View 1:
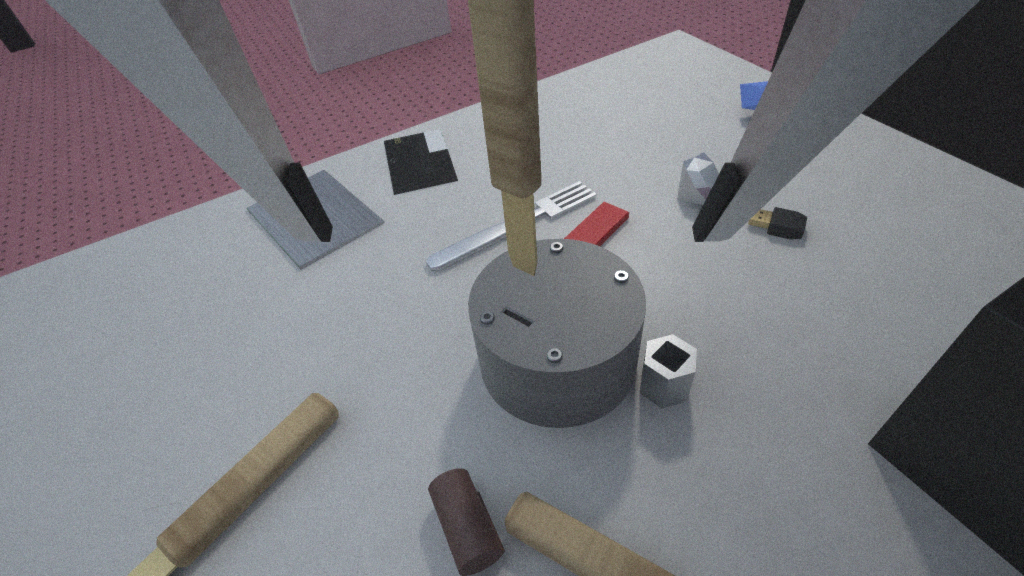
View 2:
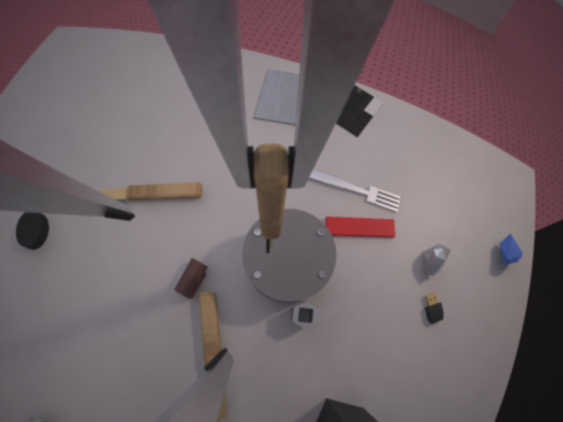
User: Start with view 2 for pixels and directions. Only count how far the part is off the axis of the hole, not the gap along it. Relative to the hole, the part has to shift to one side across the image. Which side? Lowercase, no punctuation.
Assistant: left
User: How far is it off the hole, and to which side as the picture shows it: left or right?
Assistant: 3 mm to the right
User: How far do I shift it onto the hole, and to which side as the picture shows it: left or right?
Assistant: 3 mm to the left
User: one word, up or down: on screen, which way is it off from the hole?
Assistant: down
